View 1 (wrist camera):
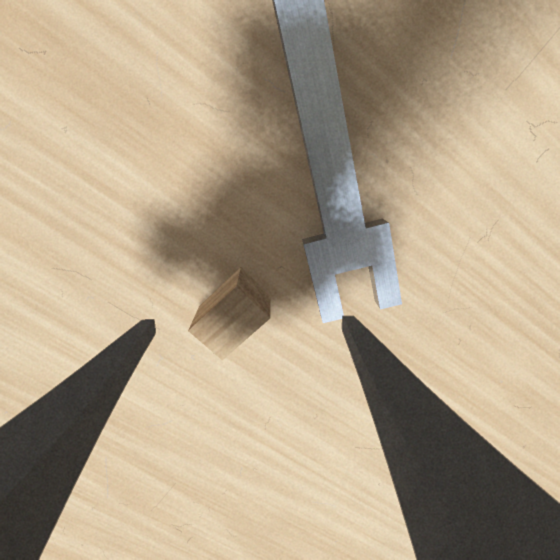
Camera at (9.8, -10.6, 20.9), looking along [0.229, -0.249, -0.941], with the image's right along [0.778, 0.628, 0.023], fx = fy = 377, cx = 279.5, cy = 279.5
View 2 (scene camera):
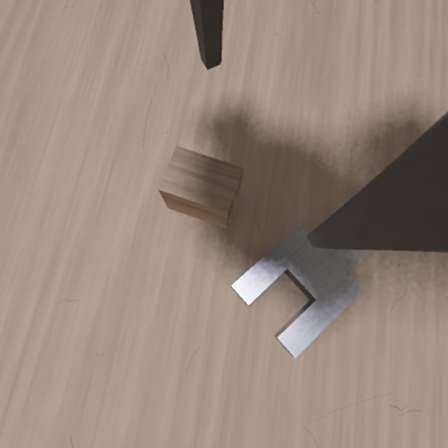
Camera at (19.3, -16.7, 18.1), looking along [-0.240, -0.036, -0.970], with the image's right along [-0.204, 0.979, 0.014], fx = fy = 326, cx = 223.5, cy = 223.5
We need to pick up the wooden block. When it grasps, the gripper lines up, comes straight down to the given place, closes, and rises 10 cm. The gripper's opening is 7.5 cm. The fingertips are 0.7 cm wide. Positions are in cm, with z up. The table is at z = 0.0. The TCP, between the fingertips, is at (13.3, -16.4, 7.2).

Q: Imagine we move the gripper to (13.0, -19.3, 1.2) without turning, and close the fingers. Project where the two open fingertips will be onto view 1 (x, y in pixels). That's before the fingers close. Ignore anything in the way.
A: (152, 309) and (285, 307)

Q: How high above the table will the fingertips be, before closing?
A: 1.2 cm

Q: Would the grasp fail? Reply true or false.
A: false
